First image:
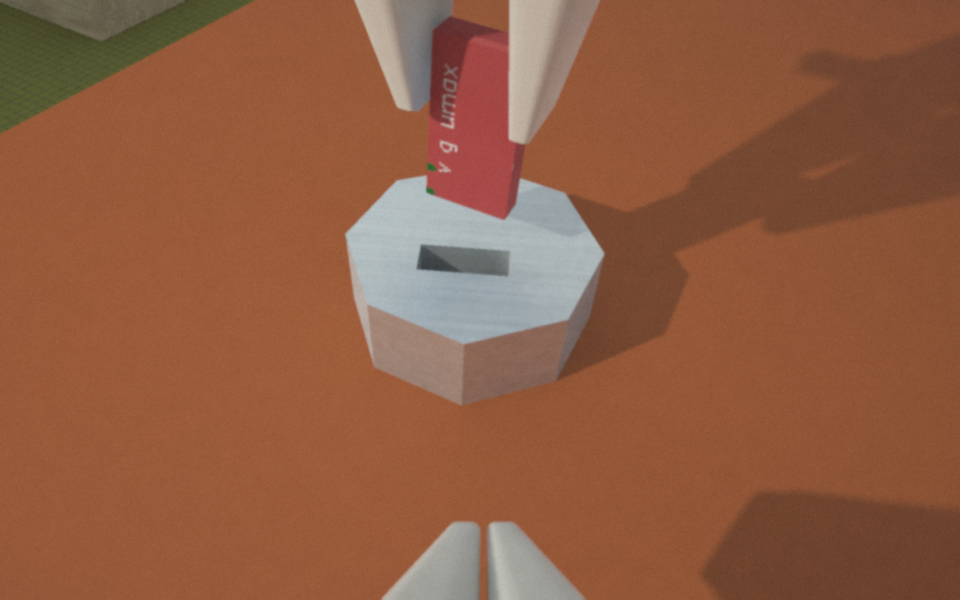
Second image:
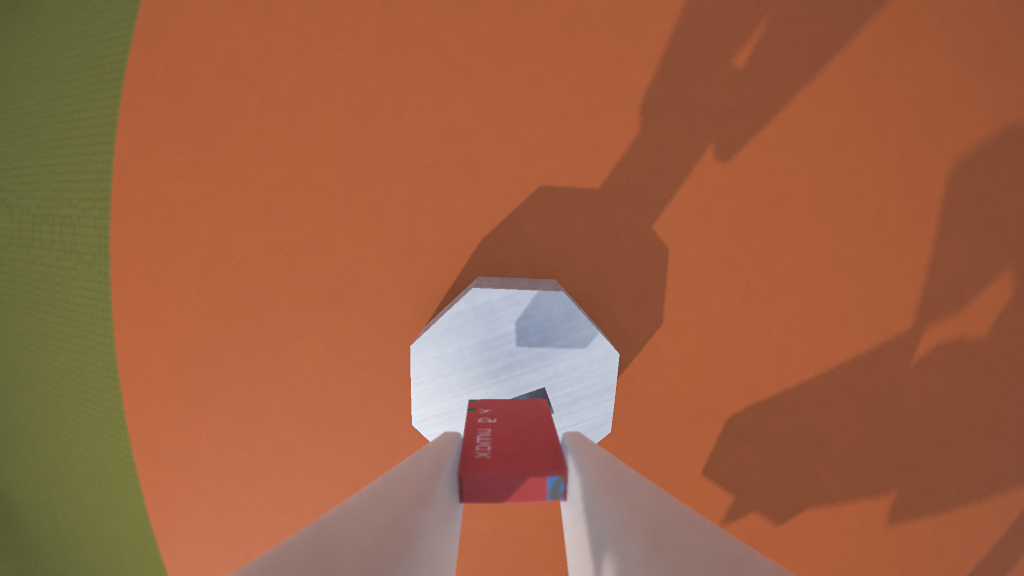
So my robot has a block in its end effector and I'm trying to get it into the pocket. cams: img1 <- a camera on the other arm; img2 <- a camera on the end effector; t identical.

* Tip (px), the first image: [470, 201]
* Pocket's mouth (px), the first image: [464, 260]
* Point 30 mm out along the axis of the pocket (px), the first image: [467, 143]
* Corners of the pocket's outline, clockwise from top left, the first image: [420, 244], [510, 251], [508, 276], [416, 269]
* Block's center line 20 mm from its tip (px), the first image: [478, 117]
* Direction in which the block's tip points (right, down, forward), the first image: [-0.09, 0.69, 0.72]
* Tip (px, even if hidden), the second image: [507, 410]
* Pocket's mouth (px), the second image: [513, 412]
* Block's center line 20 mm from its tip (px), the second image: [510, 446]
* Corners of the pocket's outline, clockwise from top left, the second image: [472, 411], [544, 386], [554, 413], [483, 436]
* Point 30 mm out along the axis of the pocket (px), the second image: [514, 471]
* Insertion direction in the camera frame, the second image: [0.00, -0.16, 0.99]
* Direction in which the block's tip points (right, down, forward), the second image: [-0.03, -0.12, 0.99]
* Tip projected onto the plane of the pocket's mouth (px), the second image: [508, 392]
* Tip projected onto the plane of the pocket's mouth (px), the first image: [469, 241]

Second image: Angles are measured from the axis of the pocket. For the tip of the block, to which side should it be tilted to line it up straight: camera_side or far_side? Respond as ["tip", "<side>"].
["tip", "camera_side"]

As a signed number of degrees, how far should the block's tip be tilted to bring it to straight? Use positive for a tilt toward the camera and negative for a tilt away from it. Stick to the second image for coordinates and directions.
+2°

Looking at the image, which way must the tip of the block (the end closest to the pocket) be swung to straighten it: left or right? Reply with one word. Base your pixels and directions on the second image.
right

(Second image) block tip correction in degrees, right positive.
2

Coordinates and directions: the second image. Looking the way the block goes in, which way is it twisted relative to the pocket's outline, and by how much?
Clockwise, 20°

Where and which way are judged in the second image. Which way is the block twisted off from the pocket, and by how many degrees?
Clockwise, 20°

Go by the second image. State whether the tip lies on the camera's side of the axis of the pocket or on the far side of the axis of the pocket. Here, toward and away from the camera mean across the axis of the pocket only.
Camera's side

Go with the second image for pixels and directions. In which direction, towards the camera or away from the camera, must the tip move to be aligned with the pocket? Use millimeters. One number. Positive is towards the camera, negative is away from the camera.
-5.8
